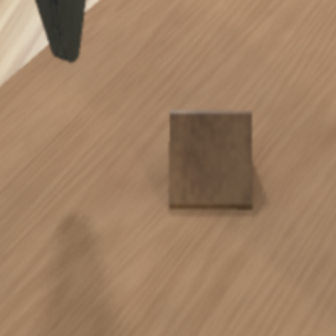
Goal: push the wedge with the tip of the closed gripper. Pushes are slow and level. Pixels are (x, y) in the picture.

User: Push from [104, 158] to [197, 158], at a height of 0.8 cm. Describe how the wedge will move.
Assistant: It slides along with almost no turn.
